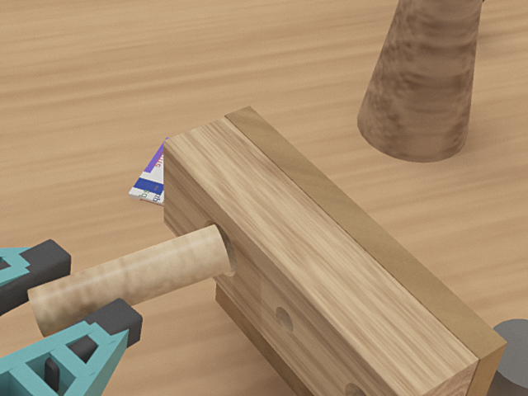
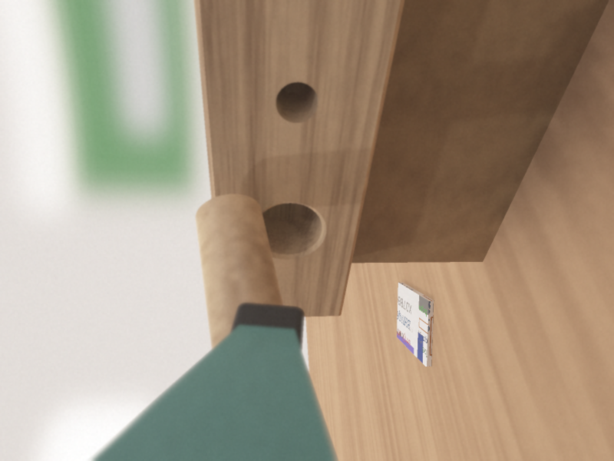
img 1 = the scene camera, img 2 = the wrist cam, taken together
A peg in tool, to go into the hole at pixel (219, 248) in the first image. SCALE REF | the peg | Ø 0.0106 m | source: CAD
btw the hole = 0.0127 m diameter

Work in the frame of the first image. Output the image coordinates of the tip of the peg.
(222, 247)
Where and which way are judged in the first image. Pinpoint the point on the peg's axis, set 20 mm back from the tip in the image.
(133, 278)
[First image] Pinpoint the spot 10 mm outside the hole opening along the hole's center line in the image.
(183, 265)
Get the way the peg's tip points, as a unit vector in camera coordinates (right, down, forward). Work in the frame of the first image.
[0.93, -0.32, 0.18]
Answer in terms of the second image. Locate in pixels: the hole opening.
(288, 232)
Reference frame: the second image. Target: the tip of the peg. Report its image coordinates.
(228, 215)
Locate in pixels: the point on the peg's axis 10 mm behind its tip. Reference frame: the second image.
(238, 268)
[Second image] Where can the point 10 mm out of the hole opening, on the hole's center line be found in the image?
(292, 270)
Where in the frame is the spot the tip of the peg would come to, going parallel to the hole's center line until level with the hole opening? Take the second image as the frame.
(230, 196)
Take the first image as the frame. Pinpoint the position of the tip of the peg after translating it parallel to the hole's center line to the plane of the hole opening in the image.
(242, 238)
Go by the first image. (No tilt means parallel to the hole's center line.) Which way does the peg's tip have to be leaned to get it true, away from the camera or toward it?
Away
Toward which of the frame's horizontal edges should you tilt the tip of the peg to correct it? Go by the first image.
Toward the top edge
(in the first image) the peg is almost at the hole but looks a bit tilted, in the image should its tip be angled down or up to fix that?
its tip should be angled up.
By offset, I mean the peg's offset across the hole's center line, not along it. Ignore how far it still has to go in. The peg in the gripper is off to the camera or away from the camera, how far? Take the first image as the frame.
To the camera, 13.2 mm.
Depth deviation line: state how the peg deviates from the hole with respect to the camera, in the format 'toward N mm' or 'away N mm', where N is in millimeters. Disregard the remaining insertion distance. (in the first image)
toward 13.2 mm
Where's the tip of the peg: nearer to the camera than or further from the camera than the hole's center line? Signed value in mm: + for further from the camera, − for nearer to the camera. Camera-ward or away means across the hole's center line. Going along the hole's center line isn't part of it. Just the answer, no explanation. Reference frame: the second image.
-8.2
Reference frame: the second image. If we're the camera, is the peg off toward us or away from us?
toward us
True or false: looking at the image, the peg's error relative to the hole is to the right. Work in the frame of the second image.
False
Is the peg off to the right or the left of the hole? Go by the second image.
It's off to the left.
